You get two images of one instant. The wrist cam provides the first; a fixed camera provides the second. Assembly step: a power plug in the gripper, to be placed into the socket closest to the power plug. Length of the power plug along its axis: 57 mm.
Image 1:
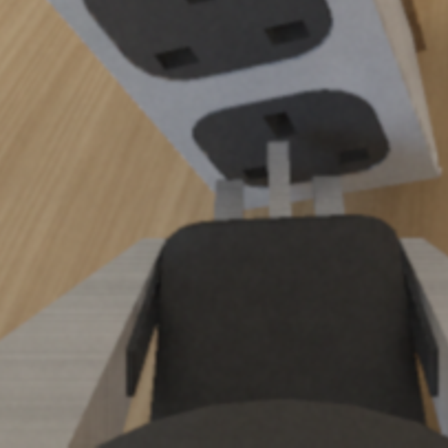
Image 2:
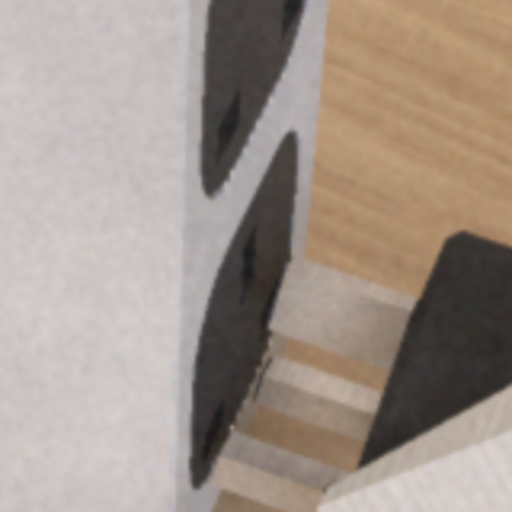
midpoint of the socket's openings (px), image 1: (292, 143)
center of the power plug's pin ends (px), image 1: (277, 162)
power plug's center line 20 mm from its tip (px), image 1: (281, 265)
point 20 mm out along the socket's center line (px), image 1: (293, 238)
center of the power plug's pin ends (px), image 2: (260, 347)
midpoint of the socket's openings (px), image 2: (245, 311)
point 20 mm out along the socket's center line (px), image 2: (409, 353)
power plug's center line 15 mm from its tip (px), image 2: (381, 389)
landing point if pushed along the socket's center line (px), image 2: (235, 340)
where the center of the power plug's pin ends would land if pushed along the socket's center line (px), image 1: (277, 149)
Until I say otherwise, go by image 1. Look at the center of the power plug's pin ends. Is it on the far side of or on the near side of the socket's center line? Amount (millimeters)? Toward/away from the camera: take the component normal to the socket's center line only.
2 mm to the far side
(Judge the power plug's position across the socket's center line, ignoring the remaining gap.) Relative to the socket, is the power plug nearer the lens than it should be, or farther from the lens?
Farther
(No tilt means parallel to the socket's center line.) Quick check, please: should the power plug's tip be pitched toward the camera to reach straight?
No
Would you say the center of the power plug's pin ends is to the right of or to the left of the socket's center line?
left
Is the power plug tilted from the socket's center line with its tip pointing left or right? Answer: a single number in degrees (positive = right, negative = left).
-2
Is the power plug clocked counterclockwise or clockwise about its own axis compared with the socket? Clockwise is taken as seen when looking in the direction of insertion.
clockwise
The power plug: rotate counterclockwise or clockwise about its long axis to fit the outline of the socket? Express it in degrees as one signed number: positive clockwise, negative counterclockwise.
-19
